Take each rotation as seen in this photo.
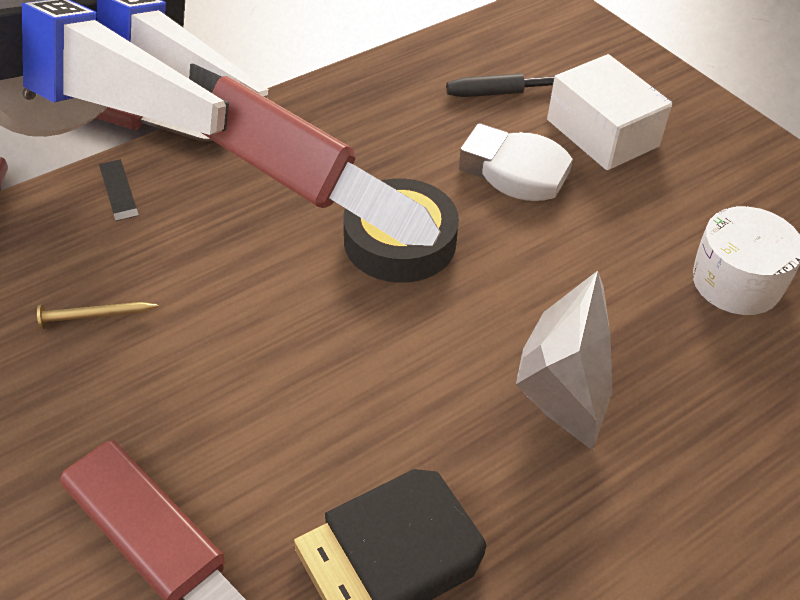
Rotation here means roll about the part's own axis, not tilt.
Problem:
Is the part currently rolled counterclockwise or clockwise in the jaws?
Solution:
clockwise
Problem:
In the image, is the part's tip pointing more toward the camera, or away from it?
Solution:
toward
